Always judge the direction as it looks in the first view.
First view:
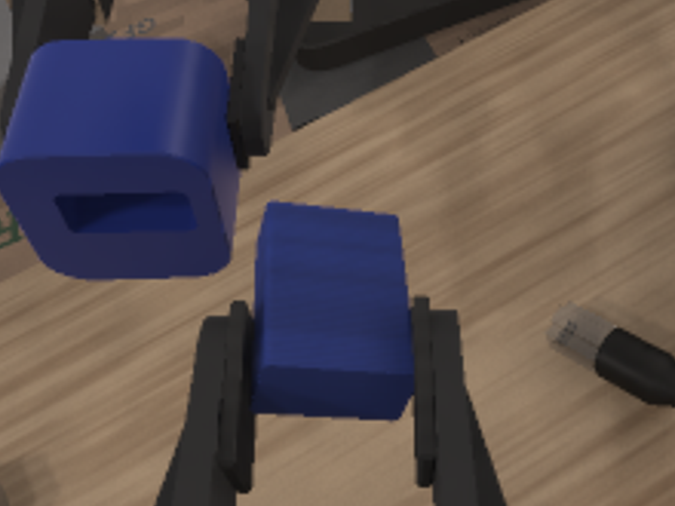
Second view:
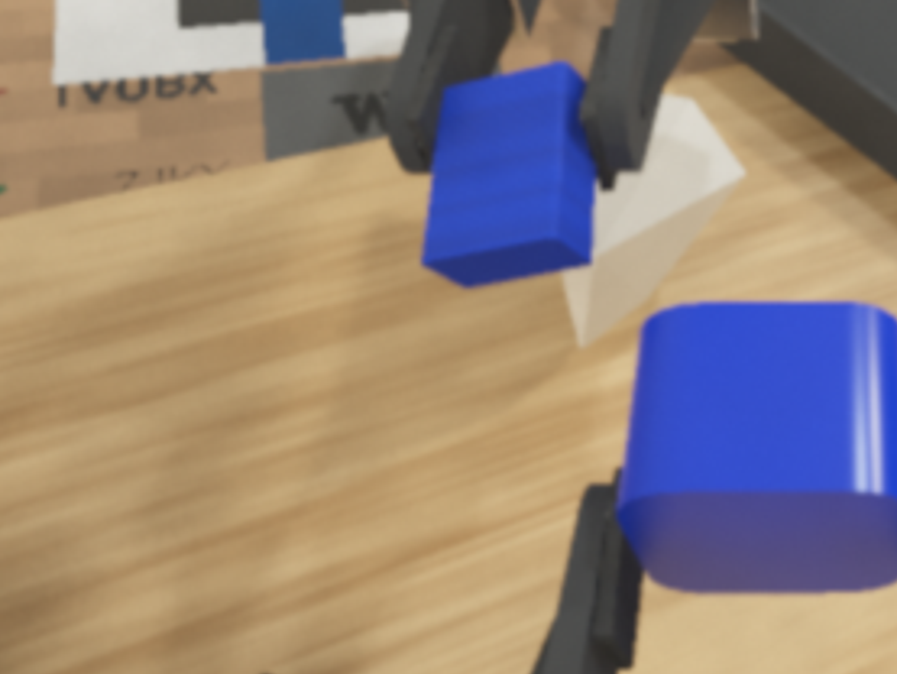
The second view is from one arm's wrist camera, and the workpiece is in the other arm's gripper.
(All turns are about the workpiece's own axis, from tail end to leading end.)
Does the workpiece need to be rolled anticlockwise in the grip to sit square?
Yes
